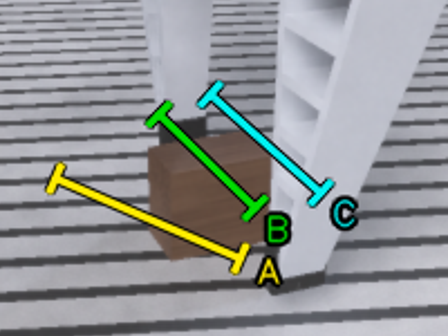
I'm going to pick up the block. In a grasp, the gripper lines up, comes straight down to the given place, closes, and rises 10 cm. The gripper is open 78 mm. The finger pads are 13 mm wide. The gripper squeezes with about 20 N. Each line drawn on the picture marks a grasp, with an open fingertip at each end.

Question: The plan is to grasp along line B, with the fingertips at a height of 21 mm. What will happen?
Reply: It's held firmly, and lifts cleanly.
